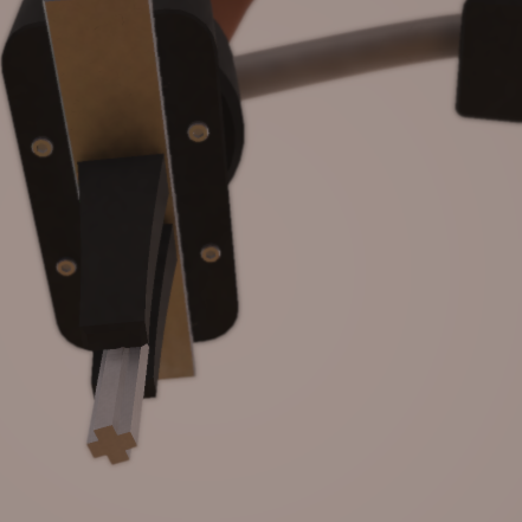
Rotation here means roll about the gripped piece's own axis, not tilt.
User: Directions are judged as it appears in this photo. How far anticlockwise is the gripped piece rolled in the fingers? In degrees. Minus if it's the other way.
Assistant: 14.7

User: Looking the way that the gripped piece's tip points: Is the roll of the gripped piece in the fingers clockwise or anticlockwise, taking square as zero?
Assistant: Clockwise

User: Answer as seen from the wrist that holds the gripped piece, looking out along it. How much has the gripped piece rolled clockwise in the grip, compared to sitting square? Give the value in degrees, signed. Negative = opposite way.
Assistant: 14.7

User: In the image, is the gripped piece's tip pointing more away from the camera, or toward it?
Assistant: Toward
